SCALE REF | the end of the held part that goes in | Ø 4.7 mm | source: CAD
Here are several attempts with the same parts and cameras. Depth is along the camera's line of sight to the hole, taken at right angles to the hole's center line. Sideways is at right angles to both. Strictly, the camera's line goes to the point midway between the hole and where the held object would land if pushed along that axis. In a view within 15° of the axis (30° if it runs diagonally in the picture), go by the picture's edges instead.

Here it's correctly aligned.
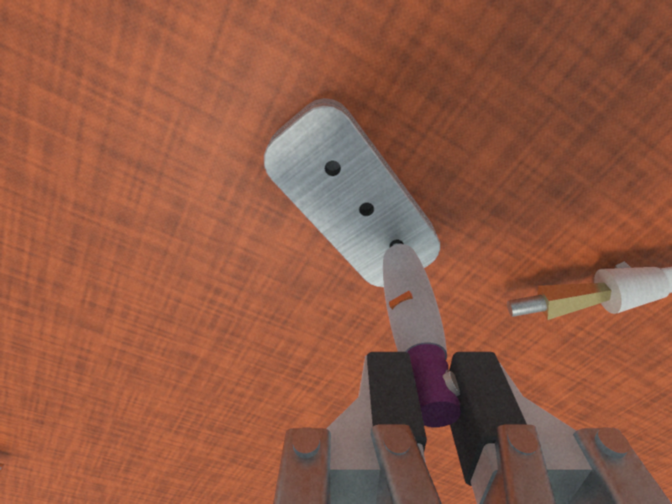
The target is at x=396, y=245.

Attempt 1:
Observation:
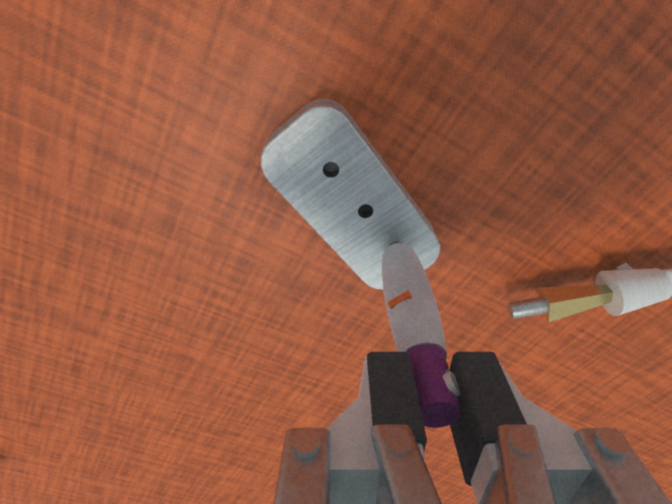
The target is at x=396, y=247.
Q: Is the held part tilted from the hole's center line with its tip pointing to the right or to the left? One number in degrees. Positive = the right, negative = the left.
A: 0

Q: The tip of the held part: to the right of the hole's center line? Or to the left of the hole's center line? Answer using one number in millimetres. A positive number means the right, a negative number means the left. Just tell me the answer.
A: 0

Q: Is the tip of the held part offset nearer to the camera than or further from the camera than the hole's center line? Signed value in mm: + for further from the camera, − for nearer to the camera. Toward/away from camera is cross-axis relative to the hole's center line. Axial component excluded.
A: 0

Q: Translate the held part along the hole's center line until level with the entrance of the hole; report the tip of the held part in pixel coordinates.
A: x=396, y=247

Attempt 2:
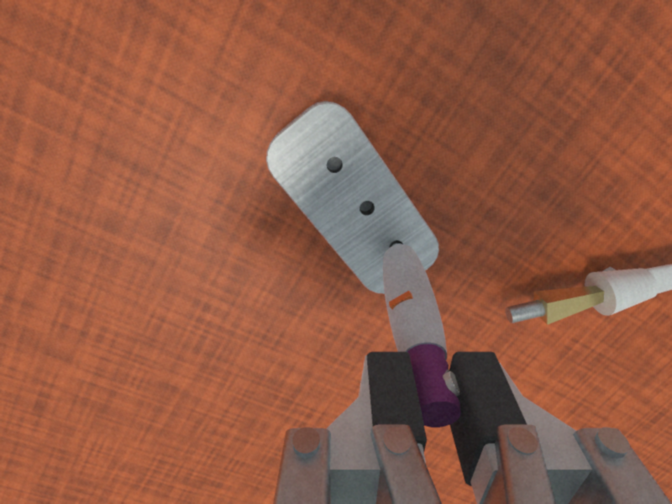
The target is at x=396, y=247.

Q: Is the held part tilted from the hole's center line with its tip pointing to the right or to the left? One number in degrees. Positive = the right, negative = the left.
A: 9

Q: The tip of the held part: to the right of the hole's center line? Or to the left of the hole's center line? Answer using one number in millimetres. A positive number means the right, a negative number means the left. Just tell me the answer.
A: 0

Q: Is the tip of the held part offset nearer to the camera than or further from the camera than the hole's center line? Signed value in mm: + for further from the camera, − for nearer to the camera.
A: 0

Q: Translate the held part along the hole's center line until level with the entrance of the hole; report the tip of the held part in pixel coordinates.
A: x=396, y=247

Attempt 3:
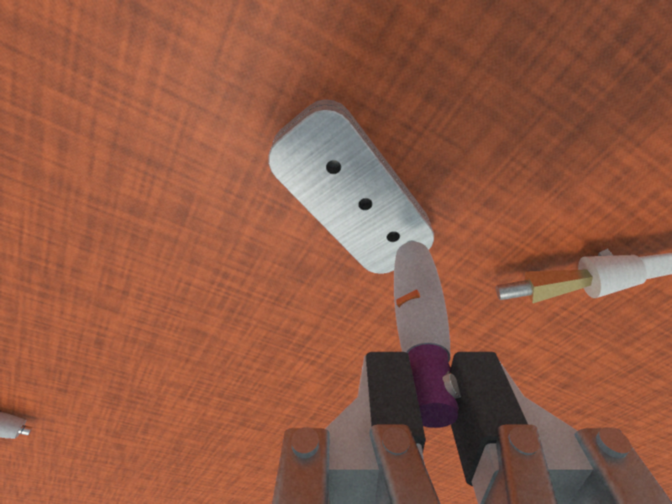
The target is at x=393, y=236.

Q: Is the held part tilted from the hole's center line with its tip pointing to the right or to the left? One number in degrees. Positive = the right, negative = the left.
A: 4

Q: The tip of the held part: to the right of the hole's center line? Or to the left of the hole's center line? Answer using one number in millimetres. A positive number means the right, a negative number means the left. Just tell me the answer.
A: 5

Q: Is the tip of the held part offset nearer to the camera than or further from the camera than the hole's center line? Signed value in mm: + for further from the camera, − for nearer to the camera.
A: -3

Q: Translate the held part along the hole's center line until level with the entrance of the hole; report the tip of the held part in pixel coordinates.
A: x=406, y=226

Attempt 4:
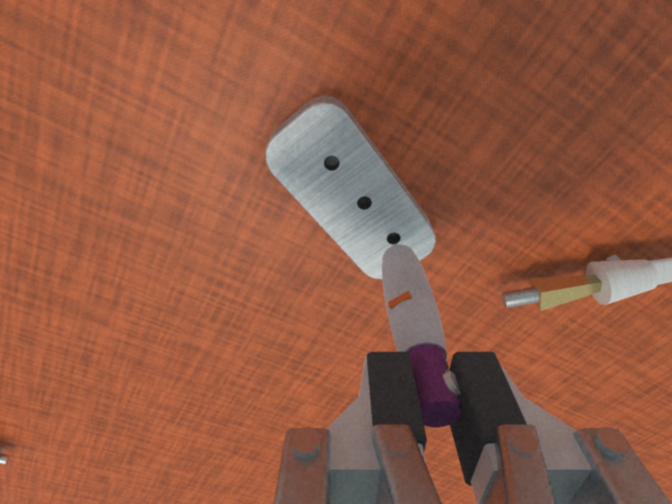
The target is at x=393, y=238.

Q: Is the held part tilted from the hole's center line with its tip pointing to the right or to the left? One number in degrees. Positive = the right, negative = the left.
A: 0

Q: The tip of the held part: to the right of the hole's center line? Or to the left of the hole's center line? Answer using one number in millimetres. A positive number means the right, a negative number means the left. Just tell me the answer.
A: 0

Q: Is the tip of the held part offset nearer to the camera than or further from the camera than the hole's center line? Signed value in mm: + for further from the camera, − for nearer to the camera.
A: 0

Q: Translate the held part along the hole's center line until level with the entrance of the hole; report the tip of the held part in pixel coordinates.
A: x=393, y=238

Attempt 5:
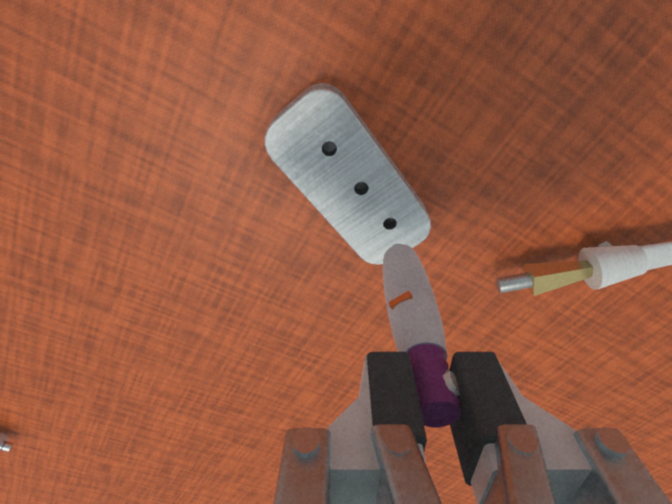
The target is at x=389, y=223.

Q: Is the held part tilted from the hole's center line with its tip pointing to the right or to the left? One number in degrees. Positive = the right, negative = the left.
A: 0

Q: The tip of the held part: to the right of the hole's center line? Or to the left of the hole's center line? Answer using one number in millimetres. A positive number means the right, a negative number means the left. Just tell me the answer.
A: 0

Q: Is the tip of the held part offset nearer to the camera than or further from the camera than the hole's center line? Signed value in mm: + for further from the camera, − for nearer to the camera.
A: 3

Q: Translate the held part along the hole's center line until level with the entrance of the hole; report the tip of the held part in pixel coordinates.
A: x=392, y=229

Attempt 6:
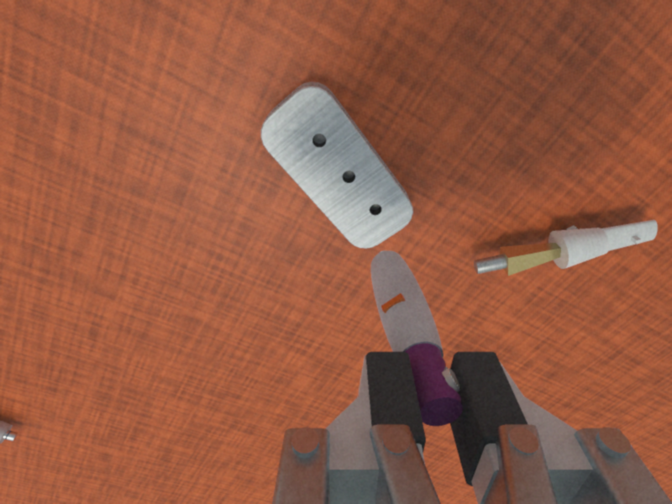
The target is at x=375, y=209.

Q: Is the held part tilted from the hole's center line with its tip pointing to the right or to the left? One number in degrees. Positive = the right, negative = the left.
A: -4

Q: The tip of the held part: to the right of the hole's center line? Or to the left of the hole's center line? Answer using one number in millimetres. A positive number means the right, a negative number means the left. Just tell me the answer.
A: -1

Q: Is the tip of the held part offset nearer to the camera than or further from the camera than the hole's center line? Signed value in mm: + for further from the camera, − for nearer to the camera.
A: 4

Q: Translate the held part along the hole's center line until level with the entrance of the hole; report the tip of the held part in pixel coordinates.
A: x=374, y=218

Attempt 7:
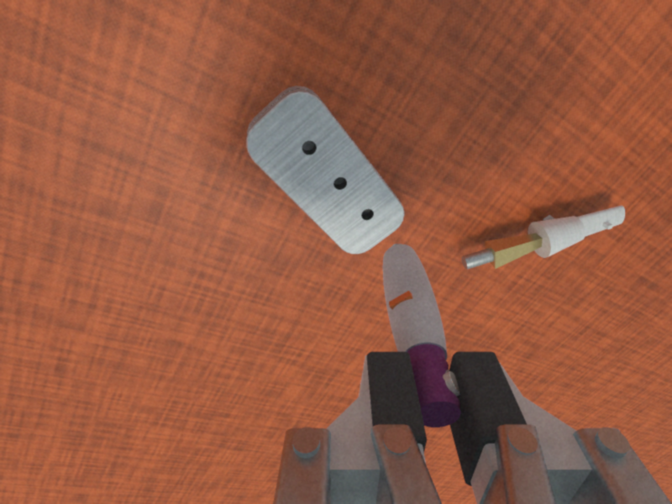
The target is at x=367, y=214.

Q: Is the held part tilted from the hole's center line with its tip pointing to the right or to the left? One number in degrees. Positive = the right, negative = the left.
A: 9

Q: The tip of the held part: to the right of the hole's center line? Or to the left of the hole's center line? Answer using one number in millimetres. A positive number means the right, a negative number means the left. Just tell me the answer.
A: 4

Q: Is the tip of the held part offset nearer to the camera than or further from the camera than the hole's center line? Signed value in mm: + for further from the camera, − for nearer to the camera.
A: 2

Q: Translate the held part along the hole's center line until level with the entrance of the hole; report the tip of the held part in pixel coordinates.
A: x=378, y=214
